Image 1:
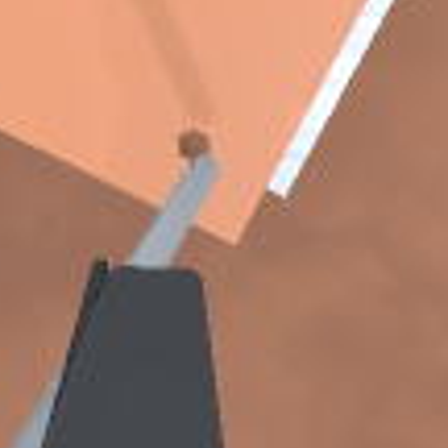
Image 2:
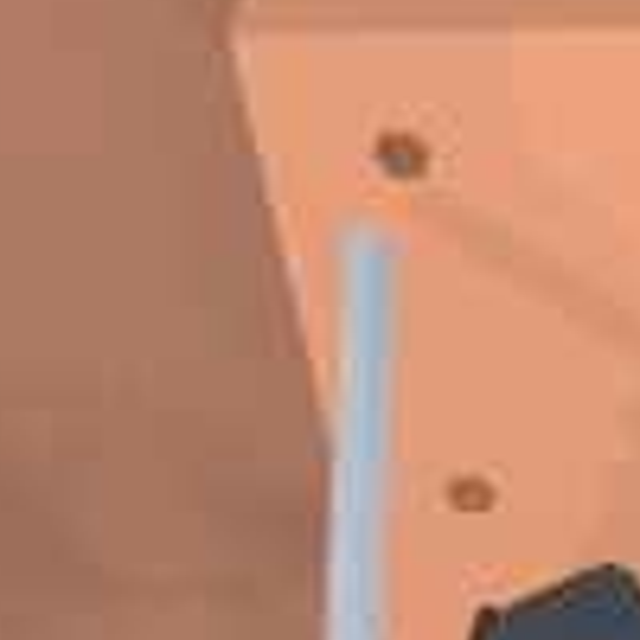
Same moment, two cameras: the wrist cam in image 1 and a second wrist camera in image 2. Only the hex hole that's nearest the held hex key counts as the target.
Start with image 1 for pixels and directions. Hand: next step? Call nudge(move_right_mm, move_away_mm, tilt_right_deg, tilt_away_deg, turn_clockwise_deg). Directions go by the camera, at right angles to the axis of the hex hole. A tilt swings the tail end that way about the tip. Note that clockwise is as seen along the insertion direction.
nudge(-1.8, 1.0, 5, 2, 10)
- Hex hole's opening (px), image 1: [193, 145]
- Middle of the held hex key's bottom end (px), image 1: [205, 168]
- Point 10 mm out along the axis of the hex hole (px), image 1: [181, 183]
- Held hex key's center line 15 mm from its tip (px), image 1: [173, 220]
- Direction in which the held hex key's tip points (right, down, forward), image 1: [0.13, -0.48, 0.87]
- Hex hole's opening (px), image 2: [402, 154]
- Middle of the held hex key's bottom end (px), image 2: [365, 241]
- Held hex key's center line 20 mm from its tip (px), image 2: [358, 466]
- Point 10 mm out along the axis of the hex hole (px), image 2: [382, 254]
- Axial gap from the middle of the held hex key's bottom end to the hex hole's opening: 6.9 mm
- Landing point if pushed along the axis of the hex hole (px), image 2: [380, 173]
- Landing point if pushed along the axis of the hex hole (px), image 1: [212, 142]
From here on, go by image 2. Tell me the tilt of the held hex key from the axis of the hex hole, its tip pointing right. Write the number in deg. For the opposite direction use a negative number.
-6
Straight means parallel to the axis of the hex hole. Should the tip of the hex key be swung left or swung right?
It should be swung right.
